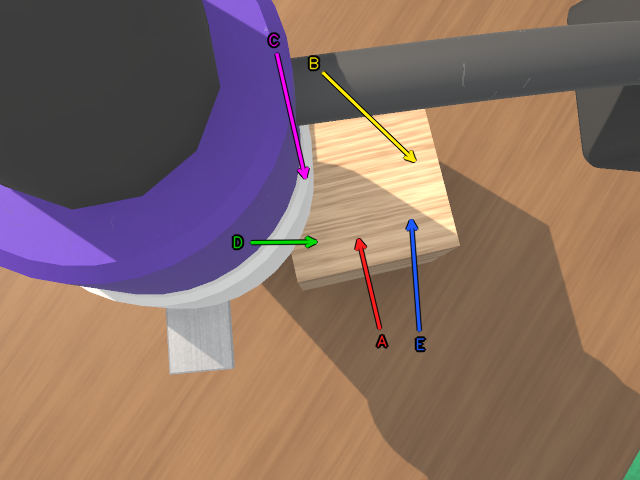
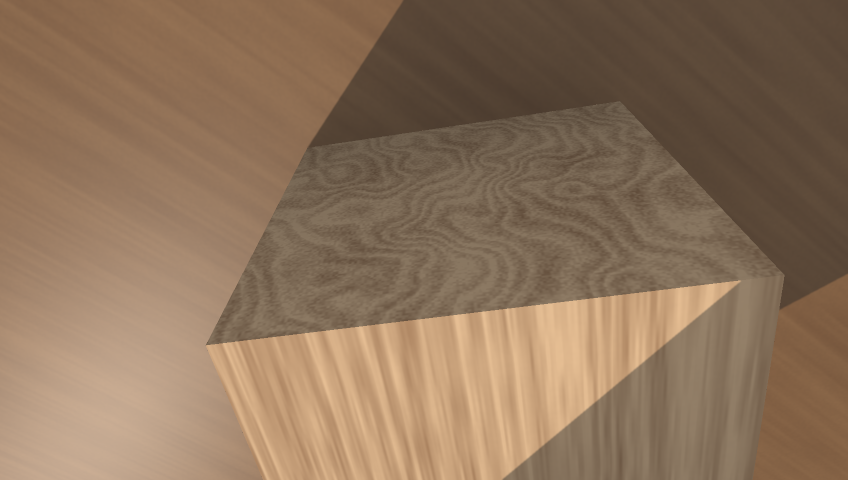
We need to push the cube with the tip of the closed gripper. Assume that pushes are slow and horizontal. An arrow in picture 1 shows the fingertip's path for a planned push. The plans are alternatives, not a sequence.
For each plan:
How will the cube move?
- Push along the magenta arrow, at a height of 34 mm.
It slides, and turns counterclockwise by about 20° (seen from above).
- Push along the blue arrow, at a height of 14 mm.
It slides, and turns counterclockwise by about 35° (seen from above).
